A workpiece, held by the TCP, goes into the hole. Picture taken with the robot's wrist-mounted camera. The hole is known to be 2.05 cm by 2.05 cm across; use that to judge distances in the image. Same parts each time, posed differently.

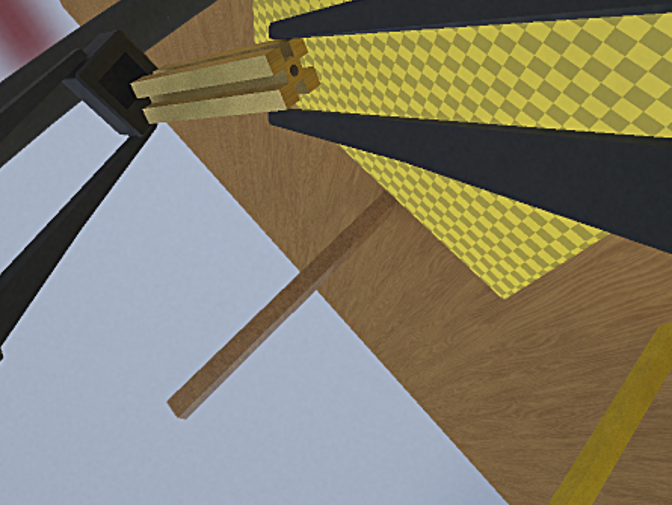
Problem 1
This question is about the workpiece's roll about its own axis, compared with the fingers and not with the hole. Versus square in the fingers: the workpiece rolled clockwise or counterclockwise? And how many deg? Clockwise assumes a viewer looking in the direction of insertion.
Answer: 24° counterclockwise
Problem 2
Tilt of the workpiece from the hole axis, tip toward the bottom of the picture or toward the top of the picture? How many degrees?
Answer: 5° down
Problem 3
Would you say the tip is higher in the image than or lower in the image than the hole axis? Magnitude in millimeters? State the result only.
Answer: 6.6 mm lower
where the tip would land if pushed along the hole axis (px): [127, 93]

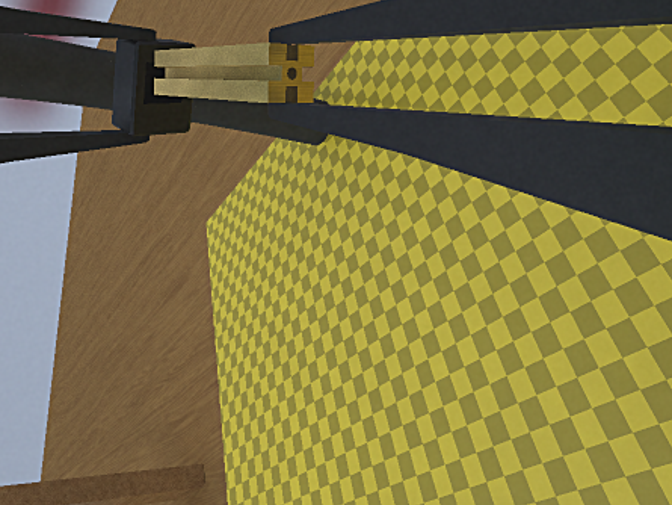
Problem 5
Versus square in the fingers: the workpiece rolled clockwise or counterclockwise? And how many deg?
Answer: 1° clockwise
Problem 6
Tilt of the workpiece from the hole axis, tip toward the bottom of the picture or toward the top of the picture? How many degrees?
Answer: 7° down
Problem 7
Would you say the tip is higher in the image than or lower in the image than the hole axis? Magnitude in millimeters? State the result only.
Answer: 6.0 mm higher
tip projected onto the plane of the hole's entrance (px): [157, 68]

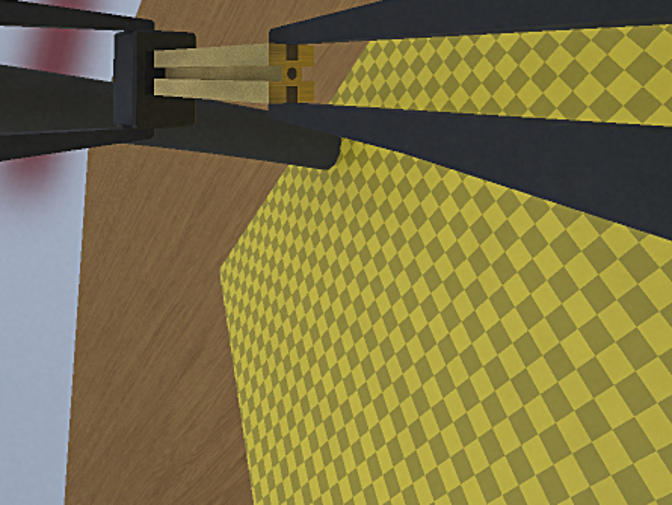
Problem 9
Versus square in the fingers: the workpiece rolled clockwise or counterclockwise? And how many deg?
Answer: 0°
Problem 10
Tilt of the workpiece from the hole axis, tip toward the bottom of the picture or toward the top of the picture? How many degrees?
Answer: 0°
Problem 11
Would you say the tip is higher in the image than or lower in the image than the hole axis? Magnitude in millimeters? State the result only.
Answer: 0.0 mm
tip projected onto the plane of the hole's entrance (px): [165, 72]
